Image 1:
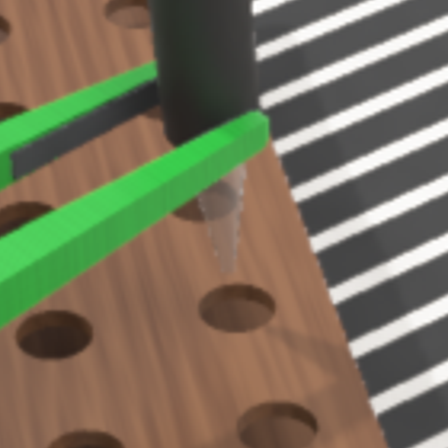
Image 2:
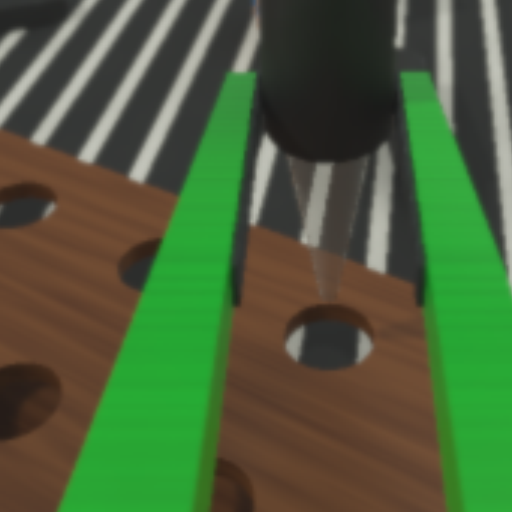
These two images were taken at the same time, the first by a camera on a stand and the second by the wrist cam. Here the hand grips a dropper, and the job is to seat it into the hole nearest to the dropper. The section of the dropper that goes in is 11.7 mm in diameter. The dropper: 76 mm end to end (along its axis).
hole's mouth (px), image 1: [237, 308]
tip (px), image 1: [228, 268]
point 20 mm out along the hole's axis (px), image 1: [235, 215]
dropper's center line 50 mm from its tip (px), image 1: [202, 28]
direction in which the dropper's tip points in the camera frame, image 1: [0.09, 0.67, 0.74]
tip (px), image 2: [328, 295]
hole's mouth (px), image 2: [328, 335]
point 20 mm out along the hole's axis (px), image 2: [328, 229]
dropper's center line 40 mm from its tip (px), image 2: [328, 62]
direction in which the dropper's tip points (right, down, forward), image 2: [0.00, 0.85, 0.53]
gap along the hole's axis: 9.5 mm
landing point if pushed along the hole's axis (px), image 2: [328, 344]
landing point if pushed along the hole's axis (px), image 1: [229, 312]
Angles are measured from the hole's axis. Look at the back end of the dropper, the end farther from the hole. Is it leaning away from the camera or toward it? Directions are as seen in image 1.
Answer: Toward it
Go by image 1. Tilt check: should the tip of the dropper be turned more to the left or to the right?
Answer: left
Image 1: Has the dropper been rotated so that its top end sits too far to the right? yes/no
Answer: no
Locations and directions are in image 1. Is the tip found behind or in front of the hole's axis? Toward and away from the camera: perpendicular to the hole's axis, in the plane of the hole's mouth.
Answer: in front
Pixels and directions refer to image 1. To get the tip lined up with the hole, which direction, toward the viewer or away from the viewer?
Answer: away
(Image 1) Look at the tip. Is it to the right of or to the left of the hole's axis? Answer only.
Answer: left
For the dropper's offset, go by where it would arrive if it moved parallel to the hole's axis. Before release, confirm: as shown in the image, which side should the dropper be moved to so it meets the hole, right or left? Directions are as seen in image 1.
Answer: Right
